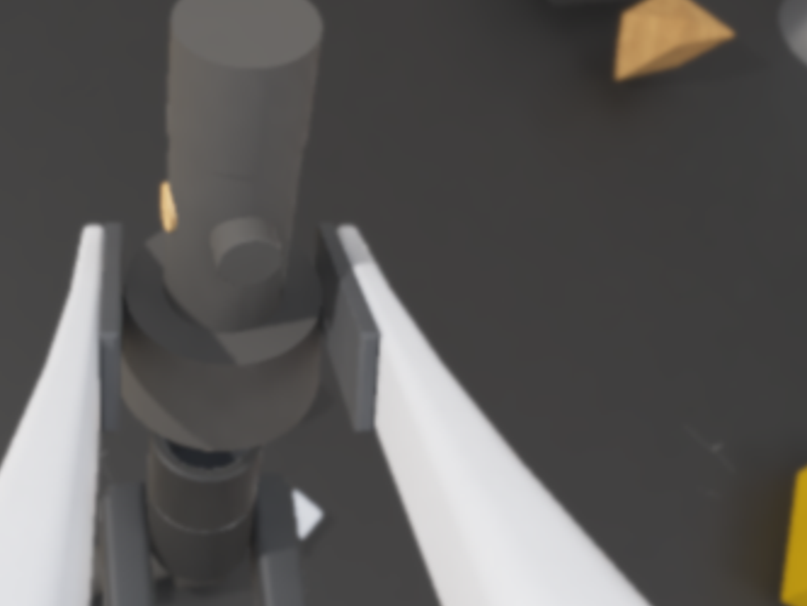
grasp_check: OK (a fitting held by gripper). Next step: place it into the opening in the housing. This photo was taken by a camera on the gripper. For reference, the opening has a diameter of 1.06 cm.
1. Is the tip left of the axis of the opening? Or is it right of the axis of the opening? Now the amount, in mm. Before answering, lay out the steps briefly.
Tip at (211, 421), opening at (206, 431)
Gap along the axis ≈ 7.7 mm
Pushed straight in, it lands at (208, 459)
Its miss has a component of 3.6 px right
Scale that way ≈ 8.16 px/mm
Offset = 3.6 / 8.16 = 0.4 mm
So: Right, 0.4 mm
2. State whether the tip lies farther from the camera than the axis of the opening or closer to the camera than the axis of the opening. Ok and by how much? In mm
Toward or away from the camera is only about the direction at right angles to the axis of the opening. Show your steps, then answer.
Tip at (211, 421), opening at (206, 431)
Gap along the axis ≈ 7.7 mm
Pushed straight in, it lands at (208, 459)
Its miss has a component of 27.3 px closer to the camera
Scale that way ≈ 6.74 px/mm
Offset = 27.3 / 6.74 = 4.1 mm
So: Closer, 4.1 mm
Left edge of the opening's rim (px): (164, 427)
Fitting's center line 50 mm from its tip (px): (240, 91)
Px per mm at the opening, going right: 8.1
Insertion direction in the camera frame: [-0.01, 0.73, 0.68]
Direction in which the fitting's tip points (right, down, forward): [-0.01, 0.73, 0.68]
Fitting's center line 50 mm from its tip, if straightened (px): (240, 91)
